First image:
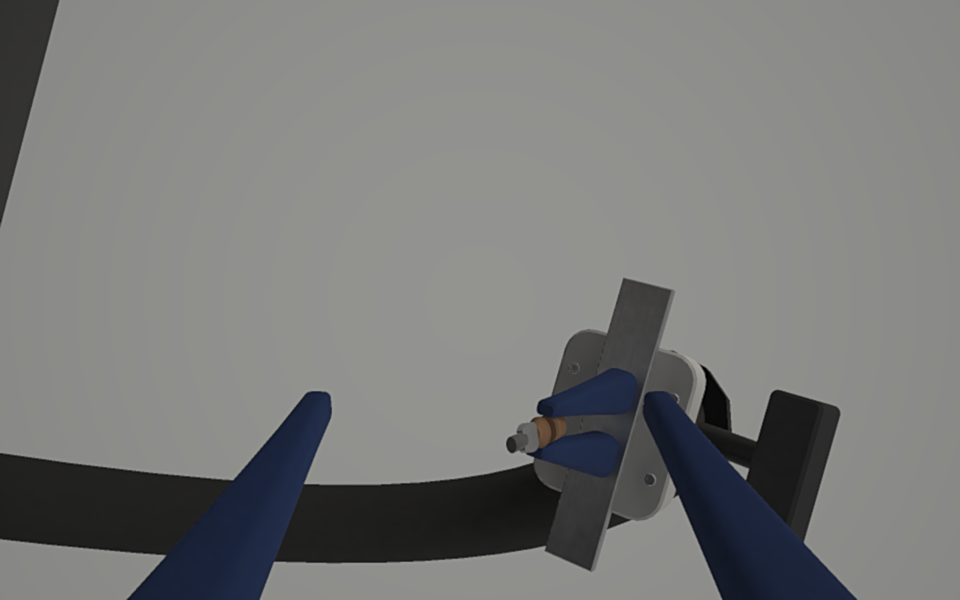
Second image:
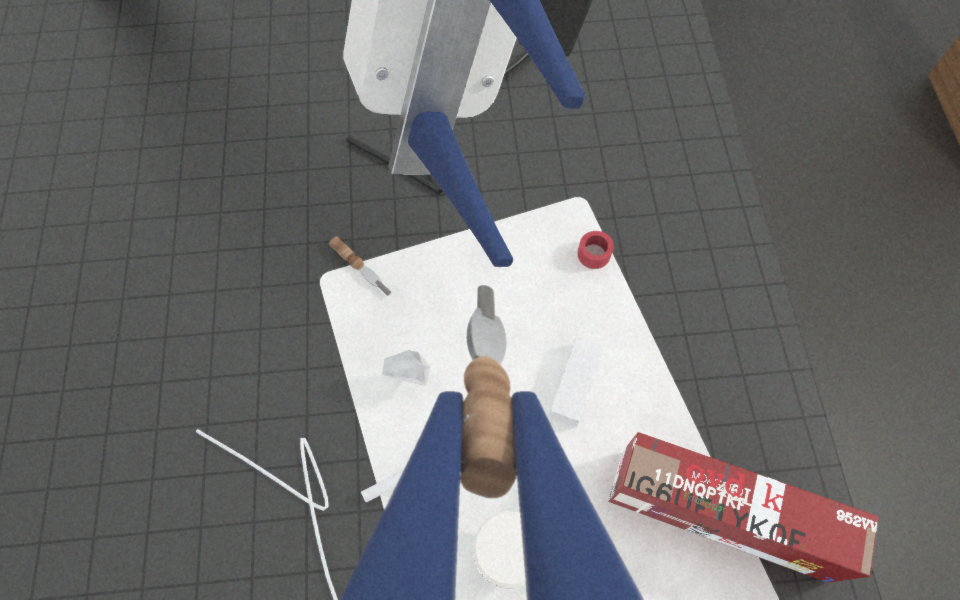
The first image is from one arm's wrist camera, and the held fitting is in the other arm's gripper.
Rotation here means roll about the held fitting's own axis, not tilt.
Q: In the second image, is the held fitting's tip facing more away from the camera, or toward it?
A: away
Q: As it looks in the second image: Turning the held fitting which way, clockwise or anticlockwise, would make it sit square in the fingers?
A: anticlockwise
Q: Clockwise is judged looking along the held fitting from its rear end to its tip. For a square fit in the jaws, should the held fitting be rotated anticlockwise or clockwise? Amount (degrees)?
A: 25 degrees anticlockwise
